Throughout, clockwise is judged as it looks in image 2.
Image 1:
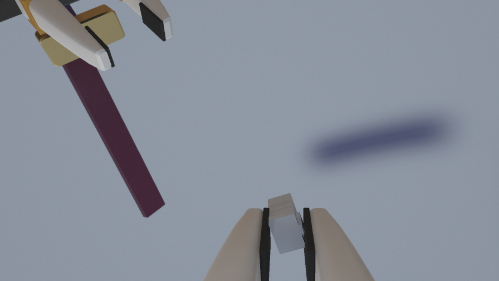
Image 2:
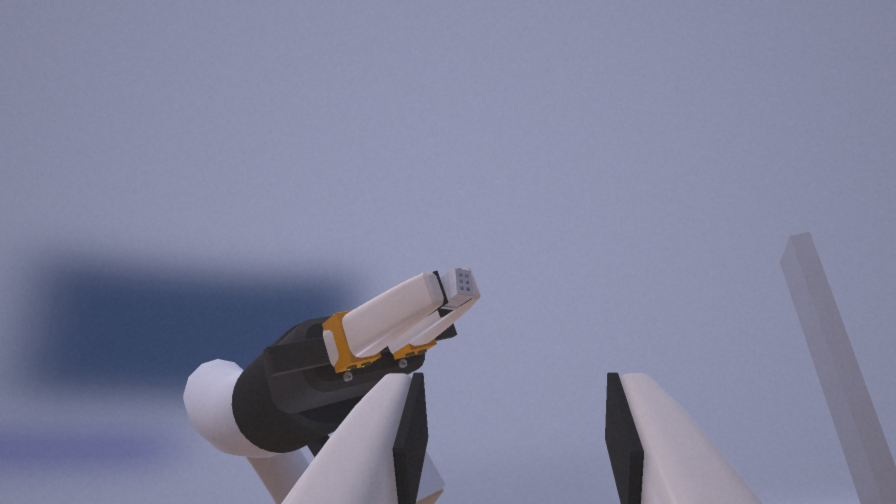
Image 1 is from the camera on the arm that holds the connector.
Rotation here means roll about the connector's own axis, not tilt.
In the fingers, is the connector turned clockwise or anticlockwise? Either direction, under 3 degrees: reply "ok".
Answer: clockwise
